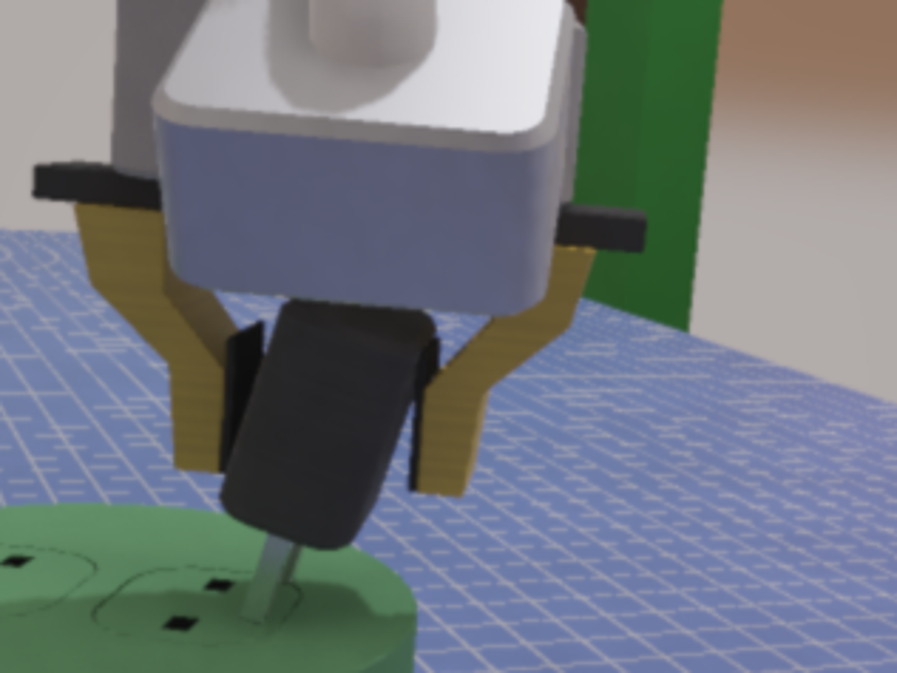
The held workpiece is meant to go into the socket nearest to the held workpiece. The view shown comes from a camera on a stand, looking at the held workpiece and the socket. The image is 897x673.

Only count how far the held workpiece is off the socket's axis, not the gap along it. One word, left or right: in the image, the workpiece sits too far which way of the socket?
right
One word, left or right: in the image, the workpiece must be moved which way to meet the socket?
left
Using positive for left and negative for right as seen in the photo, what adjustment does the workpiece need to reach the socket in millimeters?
+12 mm
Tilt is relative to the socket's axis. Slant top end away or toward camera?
away
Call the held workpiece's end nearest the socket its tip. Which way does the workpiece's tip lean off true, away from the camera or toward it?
Away
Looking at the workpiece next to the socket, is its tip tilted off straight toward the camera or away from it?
Its tip is tilted off away from the camera.
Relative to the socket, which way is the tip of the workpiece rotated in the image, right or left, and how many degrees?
Left, 14.4 degrees
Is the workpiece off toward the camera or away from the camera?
away from the camera
